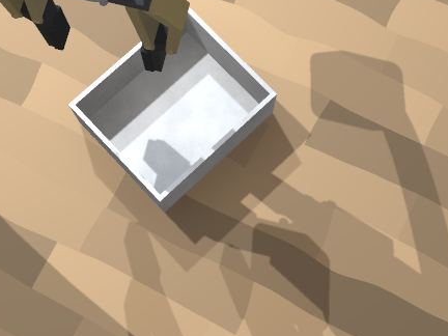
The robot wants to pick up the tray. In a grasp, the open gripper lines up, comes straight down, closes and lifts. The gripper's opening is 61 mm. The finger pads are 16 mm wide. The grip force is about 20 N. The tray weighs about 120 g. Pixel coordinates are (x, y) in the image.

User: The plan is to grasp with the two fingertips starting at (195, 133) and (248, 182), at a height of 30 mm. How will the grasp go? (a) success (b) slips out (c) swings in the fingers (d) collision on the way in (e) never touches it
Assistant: a
